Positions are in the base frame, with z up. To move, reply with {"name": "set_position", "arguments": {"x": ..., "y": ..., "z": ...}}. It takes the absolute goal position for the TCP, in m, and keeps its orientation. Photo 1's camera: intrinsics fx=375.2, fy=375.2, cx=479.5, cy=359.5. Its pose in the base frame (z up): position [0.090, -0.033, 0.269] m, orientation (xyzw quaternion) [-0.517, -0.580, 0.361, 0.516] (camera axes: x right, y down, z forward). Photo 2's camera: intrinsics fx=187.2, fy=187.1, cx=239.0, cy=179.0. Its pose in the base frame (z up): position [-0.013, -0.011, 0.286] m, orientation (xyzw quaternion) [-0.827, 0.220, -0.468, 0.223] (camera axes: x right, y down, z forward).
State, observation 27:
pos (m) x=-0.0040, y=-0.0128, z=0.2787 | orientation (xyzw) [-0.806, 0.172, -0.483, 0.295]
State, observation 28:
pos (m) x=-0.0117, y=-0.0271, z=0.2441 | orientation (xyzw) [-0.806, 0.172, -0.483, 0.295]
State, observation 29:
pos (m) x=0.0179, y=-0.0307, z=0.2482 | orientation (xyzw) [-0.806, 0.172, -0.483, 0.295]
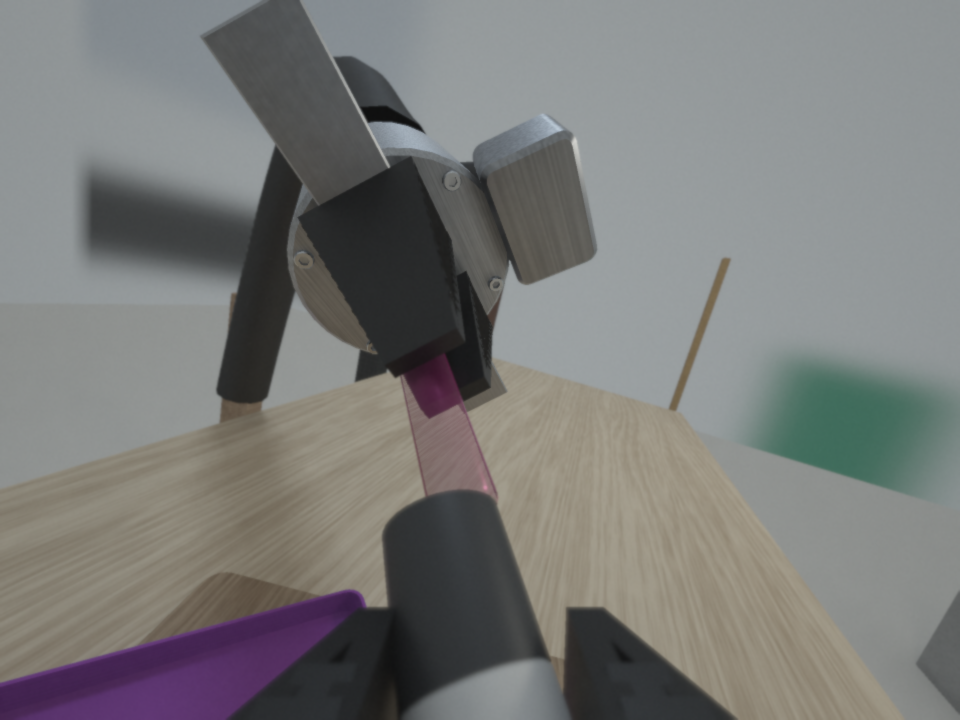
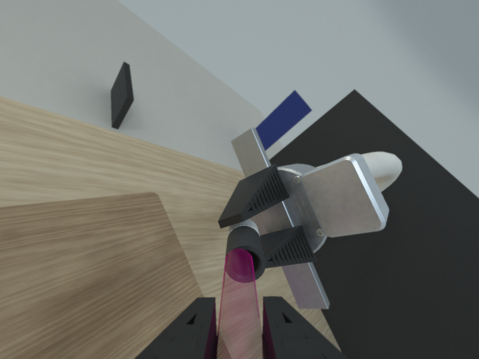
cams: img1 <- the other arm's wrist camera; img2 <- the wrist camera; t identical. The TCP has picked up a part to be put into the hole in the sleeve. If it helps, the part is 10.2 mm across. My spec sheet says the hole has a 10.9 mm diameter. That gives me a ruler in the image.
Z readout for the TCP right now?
0.2482
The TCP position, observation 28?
x=-0.0117, y=-0.0271, z=0.2441
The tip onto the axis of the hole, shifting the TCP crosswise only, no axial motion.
{"name": "set_position", "arguments": {"x": 0.0191, "y": -0.0344, "z": 0.2479}}
